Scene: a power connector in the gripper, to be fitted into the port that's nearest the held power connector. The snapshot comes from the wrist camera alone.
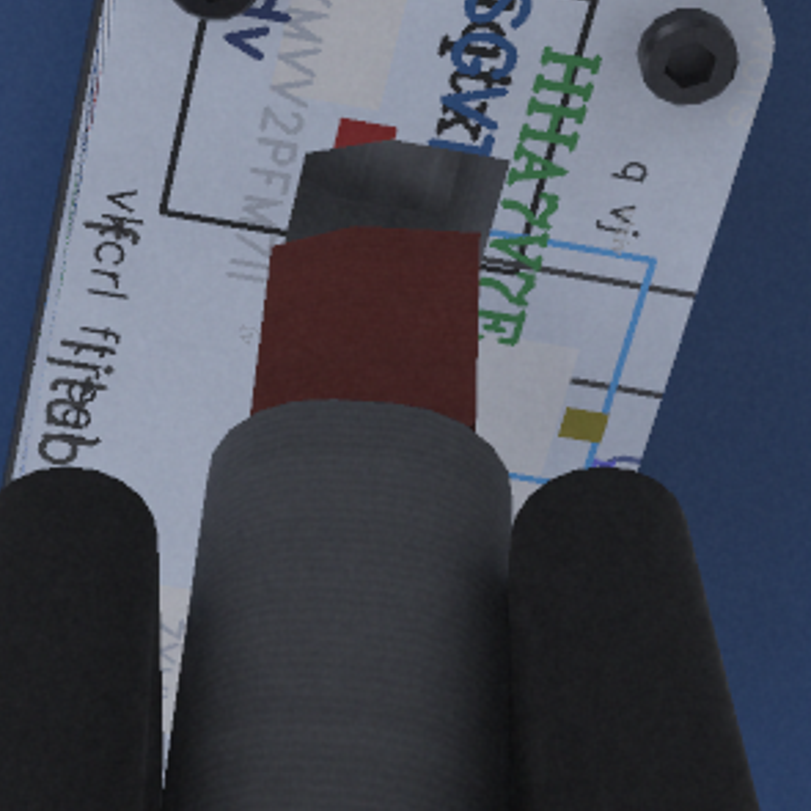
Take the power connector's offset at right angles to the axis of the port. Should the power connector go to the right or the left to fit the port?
It should go to the right.
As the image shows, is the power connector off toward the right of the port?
No
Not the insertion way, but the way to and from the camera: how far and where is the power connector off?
2 mm too close to the camera
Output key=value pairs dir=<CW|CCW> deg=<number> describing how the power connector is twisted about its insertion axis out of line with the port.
dir=CCW deg=11
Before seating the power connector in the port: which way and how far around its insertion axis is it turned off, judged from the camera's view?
counterclockwise 11°
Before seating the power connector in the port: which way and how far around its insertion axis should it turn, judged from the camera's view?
clockwise 11°
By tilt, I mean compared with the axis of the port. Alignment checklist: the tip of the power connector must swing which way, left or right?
left
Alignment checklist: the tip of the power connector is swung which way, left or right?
right
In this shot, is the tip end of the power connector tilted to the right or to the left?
It's tilted to the right.
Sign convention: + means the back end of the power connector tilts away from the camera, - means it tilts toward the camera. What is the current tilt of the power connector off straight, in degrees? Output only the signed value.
+10
